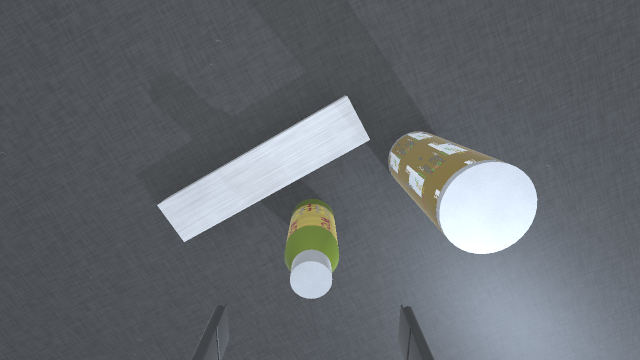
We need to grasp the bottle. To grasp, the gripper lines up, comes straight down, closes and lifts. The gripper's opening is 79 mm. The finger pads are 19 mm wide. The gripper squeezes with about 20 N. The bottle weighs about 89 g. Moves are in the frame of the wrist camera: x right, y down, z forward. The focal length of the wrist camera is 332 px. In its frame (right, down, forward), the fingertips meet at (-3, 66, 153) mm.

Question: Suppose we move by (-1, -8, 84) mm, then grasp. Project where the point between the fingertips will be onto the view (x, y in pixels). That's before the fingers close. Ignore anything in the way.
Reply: (314, 260)

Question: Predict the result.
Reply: It's held firmly, and lifts cleanly.

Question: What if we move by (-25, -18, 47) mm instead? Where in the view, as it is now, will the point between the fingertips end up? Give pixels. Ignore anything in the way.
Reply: (274, 259)

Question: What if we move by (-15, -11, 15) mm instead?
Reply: (284, 288)

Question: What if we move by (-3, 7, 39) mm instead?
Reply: (310, 304)

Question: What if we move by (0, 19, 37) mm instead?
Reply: (315, 327)

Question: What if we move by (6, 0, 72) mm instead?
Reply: (325, 276)

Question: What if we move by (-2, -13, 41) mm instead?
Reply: (311, 269)

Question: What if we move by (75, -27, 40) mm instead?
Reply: (443, 246)
